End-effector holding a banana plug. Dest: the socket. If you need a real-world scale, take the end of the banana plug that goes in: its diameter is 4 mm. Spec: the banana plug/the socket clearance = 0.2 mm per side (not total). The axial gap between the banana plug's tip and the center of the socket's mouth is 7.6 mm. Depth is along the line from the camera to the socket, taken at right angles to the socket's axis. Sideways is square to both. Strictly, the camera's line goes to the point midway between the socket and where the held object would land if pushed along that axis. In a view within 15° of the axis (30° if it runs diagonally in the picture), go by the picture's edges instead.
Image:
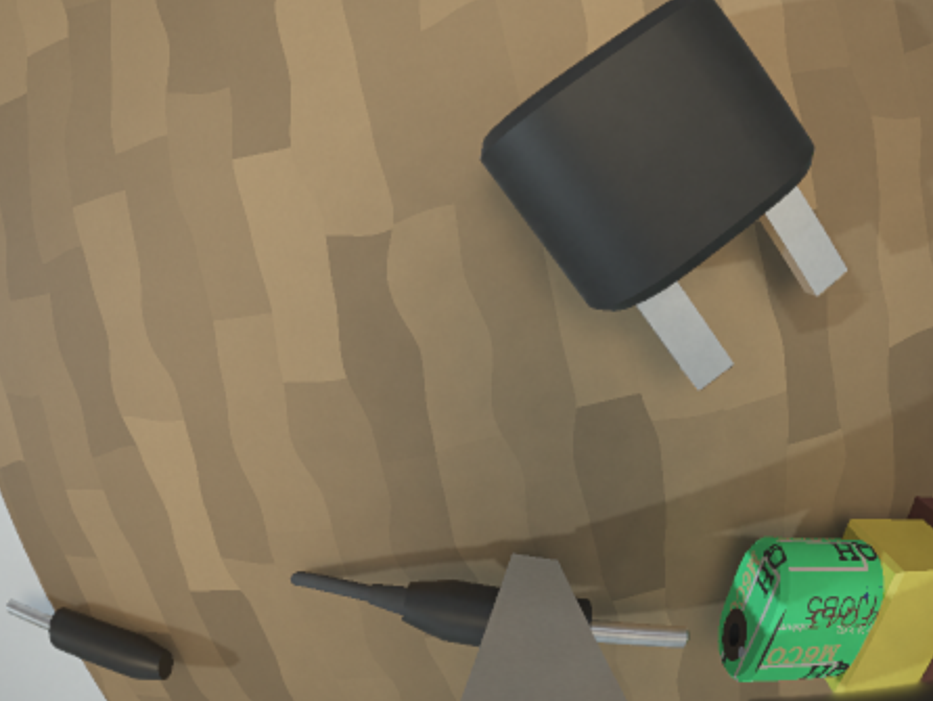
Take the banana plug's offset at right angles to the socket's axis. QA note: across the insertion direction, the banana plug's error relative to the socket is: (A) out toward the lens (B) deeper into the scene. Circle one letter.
B
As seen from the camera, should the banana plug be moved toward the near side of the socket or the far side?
near
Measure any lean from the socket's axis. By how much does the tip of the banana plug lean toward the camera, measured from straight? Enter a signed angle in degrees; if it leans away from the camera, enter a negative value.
3°
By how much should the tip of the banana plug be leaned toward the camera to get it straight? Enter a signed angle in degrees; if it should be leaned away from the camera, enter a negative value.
-3°
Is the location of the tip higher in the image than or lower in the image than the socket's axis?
lower
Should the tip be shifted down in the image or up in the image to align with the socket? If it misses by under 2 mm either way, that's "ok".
ok
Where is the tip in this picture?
(686, 637)
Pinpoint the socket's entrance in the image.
(734, 634)
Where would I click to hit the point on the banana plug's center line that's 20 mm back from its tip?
(572, 628)
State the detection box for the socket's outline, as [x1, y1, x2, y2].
[728, 622, 740, 646]
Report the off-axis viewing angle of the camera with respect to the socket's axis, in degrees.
64
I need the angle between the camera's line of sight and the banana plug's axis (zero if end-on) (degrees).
71
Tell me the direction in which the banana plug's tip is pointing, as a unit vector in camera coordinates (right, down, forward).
[0.98, 0.18, 0.03]
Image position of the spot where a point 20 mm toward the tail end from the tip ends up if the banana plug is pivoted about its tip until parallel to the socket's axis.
(573, 628)
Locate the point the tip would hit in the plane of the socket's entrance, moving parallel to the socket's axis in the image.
(726, 638)
